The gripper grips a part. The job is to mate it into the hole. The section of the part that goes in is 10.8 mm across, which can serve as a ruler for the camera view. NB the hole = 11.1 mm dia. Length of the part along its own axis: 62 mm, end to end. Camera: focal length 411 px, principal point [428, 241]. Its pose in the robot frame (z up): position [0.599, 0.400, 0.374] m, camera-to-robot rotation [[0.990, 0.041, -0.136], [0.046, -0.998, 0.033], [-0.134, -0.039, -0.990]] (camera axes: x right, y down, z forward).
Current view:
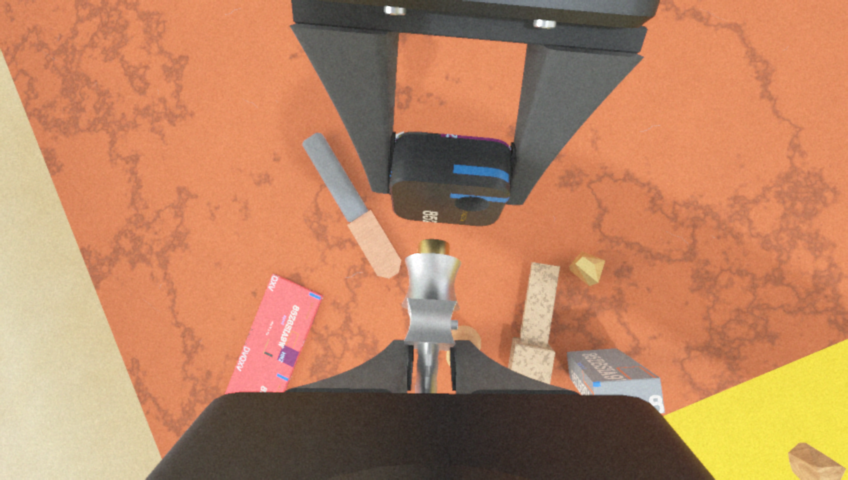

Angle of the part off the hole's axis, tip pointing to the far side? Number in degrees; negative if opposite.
0
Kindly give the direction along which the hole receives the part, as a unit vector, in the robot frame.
[0.00, 0.95, -0.30]
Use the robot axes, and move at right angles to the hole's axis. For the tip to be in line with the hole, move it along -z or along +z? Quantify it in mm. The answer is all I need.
13.2 mm +z
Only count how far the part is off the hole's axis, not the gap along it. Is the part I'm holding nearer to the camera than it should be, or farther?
It's farther than it should be.
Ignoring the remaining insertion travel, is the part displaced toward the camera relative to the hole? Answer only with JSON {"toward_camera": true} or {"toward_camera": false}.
{"toward_camera": false}
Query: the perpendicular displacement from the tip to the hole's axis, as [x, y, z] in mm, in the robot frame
[12.5, 4.2, 13.2]
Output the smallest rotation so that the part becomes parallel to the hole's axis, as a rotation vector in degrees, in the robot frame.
[0, 0, -2]
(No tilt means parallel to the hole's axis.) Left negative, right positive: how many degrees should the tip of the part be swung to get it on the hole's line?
2°
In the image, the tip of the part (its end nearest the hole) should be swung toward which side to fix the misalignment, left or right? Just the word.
right
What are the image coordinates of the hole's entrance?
[471, 204]
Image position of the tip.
[434, 243]
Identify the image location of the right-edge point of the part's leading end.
[449, 244]
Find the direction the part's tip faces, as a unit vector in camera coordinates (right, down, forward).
[0.06, -0.94, 0.33]
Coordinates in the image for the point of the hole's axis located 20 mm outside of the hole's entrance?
[468, 265]
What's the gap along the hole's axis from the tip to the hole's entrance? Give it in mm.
8.7 mm
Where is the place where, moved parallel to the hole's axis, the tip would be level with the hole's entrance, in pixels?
[436, 220]
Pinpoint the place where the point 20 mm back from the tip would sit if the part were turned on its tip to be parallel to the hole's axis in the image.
[429, 302]
